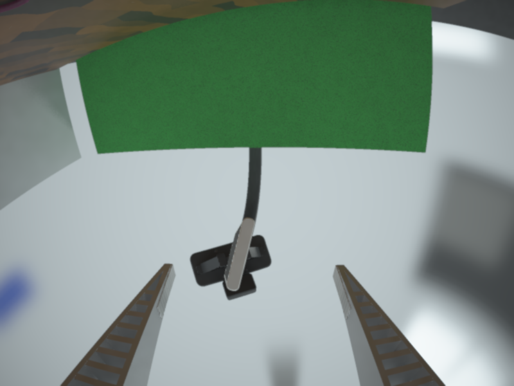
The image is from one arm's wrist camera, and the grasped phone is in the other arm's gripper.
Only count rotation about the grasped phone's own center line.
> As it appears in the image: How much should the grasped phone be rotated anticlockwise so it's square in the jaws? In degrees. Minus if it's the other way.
31
